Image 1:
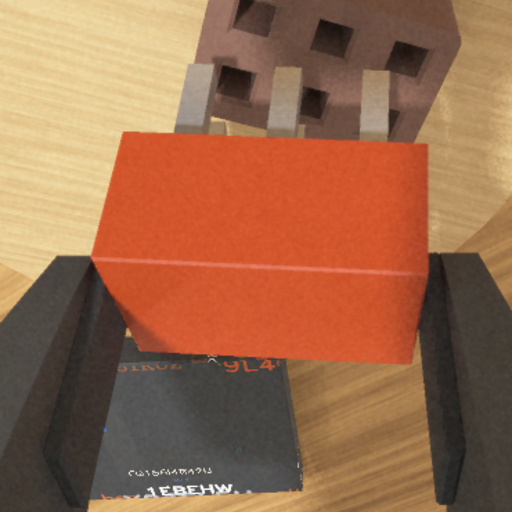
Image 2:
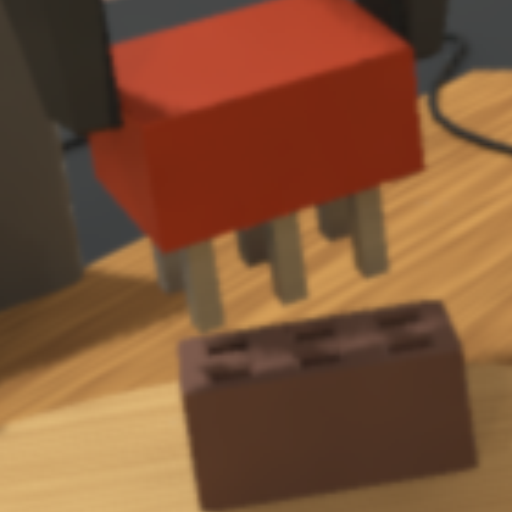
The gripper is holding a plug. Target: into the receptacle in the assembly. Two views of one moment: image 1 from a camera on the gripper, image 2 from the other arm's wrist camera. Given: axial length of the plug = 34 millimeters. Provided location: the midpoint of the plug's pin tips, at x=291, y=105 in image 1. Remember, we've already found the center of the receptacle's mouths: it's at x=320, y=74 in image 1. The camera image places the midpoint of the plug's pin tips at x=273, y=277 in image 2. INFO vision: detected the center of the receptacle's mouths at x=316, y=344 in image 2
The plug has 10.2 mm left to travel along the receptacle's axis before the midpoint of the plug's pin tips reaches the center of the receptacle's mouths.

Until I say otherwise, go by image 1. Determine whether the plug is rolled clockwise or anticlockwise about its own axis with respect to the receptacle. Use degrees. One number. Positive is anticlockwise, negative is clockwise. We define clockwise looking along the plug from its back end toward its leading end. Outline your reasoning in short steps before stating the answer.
Across its leading end, its midline runs from x=196, y=101 to x=387, y=108
Matched to the receptacle, that would run from x=197, y=81 to x=381, y=127
So it's rolled about 18° anticlockwise
Answer: 18
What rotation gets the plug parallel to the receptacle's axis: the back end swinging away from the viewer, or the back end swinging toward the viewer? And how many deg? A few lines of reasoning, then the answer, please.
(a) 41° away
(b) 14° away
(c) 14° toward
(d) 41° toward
If it were straight, the plug would be seen about 35° from end-on
It's seen about 49° from end-on
Its back end leans 49 - 35 = 14° away from the viewer, so its leading end points toward the viewer
Answer: c
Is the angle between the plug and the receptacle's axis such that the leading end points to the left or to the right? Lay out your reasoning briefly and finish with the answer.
Leading end at x=291, y=105
30 mm back along its center line: x=270, y=288
If it were straight, that would be at x=285, y=252
The difference has a component of 15.7 px to the left
At about 8.28 px/mm, that's 15.7 / 8.28 = 1.9 mm
Its back end leans asin(1.9 / 30) = 4° that way, so its leading end points to the right
Answer: right
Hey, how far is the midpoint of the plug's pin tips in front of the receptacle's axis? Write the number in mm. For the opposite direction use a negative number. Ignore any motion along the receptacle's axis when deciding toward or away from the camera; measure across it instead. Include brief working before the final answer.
Image 1: leading end at x=291, y=105, receptacle at x=320, y=74
Image 2: leading end at x=273, y=277, receptacle at x=316, y=344
Let g be the gap along the axis, d the offset away from image 1's camera, and s the offset to the right in image 1
s ≈ -4.2 mm
In image 1 it looks 4.4 mm out along the axis: 0.54 g + 0.84 d + 0.03 s = 4.4
In image 2 it looks 9.8 mm out along the axis: 0.96 g - 0.28 d + 0.09 s = 9.8
Solving: g = 10.3 mm, d = -1.2 mm
Answer: 1.2
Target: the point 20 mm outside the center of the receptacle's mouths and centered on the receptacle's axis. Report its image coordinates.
x=320, y=154
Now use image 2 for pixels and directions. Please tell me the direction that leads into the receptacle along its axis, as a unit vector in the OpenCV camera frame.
[0.13, 0.96, 0.24]
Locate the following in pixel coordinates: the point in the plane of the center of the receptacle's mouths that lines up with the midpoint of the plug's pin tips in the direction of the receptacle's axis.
x=284, y=349
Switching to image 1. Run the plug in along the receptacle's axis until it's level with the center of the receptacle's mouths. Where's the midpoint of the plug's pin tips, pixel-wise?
x=293, y=66
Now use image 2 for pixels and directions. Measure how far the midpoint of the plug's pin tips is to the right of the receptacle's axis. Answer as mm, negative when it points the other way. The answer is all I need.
-4.4
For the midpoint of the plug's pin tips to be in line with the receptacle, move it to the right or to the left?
right
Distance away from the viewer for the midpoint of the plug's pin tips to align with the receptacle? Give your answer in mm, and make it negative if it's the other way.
0.0
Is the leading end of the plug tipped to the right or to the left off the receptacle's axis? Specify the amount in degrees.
1° left
